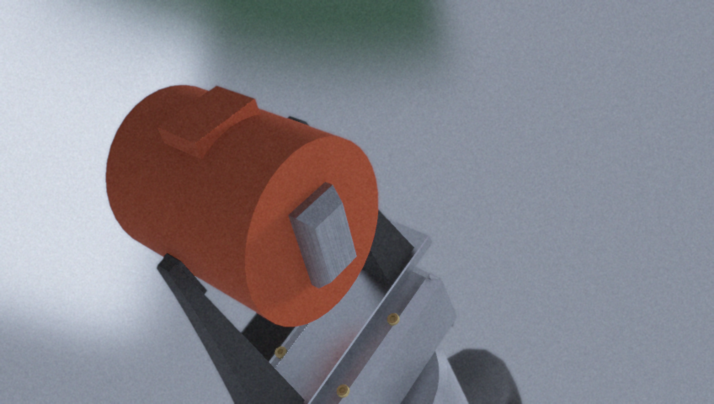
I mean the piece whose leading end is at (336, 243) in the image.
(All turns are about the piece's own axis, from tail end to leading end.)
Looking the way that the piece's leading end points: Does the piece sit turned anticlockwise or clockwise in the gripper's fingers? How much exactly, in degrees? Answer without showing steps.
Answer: anticlockwise, 11.7°
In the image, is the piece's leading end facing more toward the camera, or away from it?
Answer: toward
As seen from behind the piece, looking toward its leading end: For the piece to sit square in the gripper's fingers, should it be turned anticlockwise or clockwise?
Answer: clockwise
